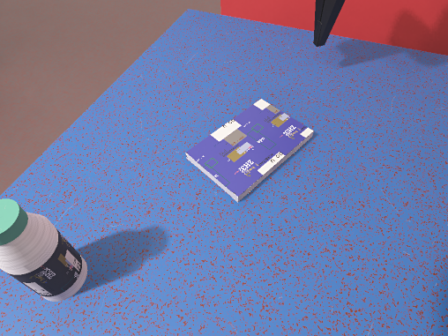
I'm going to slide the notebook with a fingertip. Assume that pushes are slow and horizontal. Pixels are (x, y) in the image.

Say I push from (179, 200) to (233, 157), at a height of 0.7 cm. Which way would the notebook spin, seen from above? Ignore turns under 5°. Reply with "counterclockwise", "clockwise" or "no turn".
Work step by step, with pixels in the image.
In the image, it goes mostly right.
The center of mass is at (250, 144).
The push's line passes through the center of mass.
Pushing right, through the center of mass, slides it with almost no turn.
Answer: no turn
